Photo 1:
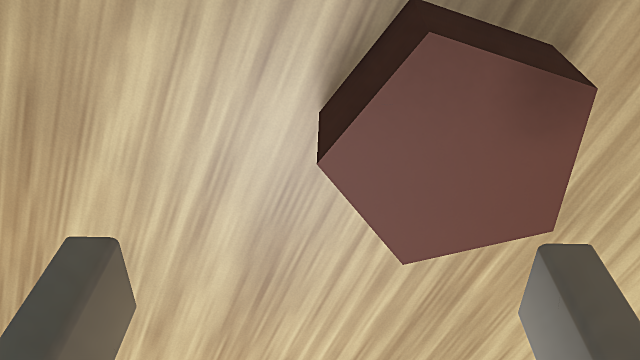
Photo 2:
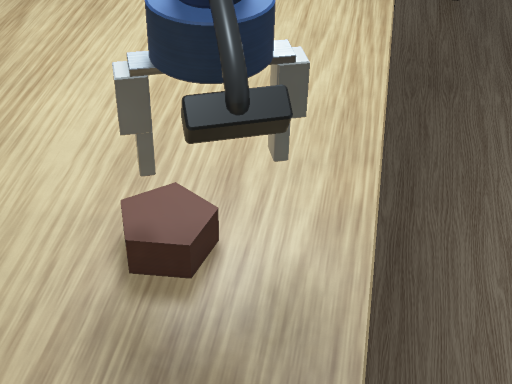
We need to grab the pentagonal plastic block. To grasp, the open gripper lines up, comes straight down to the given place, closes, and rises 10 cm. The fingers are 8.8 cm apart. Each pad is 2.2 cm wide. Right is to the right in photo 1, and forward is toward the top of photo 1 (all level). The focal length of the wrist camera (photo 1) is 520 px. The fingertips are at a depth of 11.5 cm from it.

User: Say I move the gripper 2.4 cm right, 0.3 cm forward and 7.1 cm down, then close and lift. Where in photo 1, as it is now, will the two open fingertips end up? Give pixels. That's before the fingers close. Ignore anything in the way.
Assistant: (269, 120) and (534, 123)

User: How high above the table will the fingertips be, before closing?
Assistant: 0.9 cm

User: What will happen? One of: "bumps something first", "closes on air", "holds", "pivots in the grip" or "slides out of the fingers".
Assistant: bumps something first
